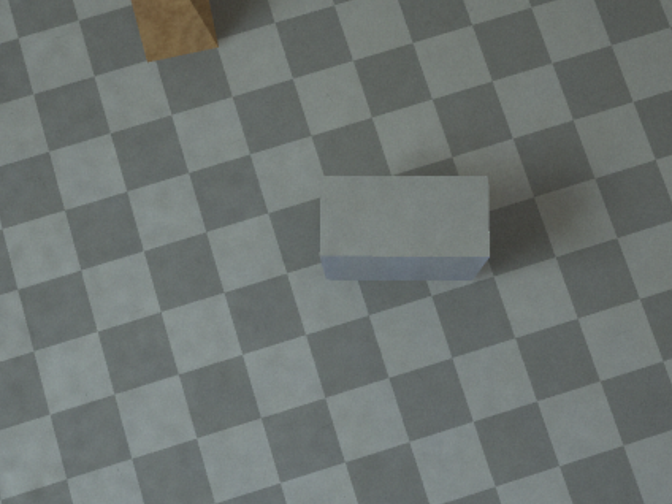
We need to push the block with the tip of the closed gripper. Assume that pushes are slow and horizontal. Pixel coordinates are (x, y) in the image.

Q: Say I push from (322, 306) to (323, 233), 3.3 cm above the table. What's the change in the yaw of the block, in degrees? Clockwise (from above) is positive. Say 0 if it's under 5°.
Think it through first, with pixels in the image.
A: In the image, it goes mostly up.
The center of mass is at (401, 231). Projected to the push's height, it's at (403, 222).
The push's line passes left of the center of mass.
Pushing up, left of the center of mass, turns it clockwise.
Answer: 16
